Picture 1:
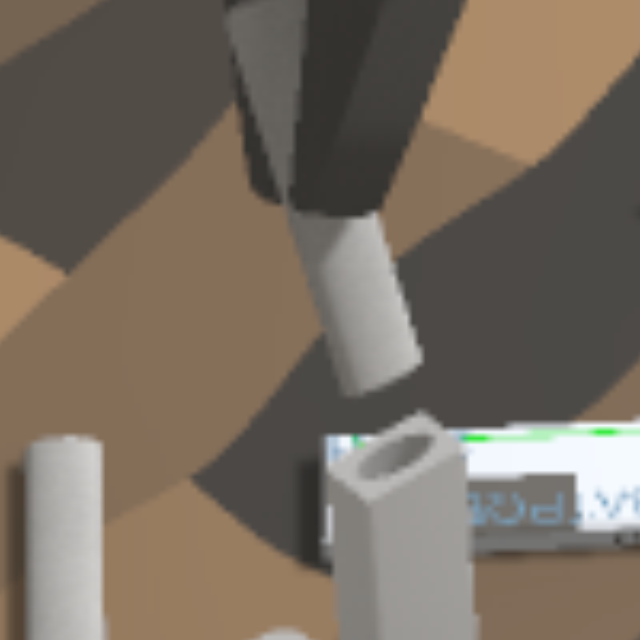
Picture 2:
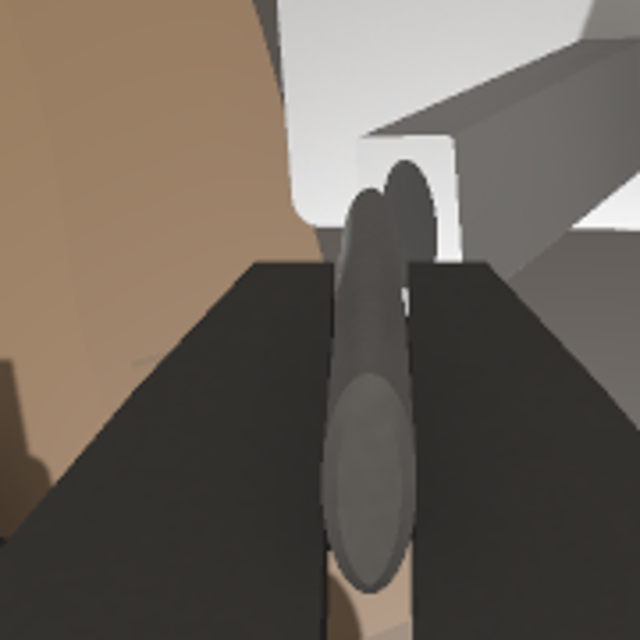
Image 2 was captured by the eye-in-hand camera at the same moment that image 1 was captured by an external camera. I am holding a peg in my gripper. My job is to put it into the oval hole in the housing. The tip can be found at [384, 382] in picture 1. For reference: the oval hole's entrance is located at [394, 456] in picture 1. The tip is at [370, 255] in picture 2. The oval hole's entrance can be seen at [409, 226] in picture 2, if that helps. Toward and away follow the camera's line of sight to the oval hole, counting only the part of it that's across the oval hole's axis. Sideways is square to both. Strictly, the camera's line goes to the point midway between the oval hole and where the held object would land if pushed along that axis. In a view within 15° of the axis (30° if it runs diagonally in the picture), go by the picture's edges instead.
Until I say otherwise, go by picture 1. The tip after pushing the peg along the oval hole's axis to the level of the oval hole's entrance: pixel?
[389, 452]
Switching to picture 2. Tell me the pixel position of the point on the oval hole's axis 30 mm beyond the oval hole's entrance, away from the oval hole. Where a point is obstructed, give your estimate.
[186, 361]
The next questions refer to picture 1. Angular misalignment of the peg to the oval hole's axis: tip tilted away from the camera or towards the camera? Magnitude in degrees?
18.2° towards
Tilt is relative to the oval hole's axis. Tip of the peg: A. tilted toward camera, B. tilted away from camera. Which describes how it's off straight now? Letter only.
A
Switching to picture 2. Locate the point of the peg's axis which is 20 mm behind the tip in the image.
[370, 351]
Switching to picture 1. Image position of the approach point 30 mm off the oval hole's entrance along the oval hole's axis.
[376, 199]
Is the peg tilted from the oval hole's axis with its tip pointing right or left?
right
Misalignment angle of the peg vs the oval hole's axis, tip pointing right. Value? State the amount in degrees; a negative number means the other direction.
12.3
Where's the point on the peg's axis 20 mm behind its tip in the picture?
[321, 182]
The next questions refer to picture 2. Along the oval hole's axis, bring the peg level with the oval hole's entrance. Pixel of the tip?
[420, 225]
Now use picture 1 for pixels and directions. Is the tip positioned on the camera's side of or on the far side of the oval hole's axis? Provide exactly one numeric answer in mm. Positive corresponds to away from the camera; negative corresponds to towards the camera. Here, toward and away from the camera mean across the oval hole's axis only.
1
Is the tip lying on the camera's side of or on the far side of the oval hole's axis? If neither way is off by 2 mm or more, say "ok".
ok
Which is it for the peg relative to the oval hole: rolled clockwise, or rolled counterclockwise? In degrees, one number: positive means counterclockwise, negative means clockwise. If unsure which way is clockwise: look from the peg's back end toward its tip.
-4.2
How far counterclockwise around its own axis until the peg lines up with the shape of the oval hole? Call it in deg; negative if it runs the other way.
4.2
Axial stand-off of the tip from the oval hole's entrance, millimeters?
8 mm
